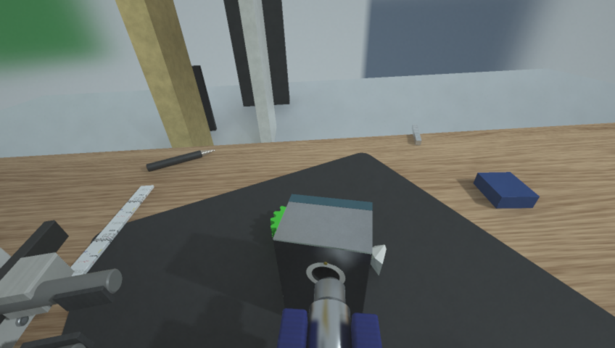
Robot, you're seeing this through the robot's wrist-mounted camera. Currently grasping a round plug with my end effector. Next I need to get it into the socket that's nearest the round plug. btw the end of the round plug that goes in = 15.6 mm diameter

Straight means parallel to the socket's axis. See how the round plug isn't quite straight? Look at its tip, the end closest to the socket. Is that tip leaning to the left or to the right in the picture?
Left
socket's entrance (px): (325, 275)
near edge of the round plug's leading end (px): (330, 277)
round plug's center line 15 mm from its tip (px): (329, 312)
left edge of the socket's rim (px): (311, 272)
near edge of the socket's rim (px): (326, 266)
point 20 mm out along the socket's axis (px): (319, 311)
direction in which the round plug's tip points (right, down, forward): [0.09, -0.56, 0.82]
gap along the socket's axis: 6.0 mm
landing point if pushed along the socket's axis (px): (331, 273)
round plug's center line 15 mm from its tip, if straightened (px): (325, 311)
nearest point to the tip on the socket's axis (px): (323, 285)
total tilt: 7°
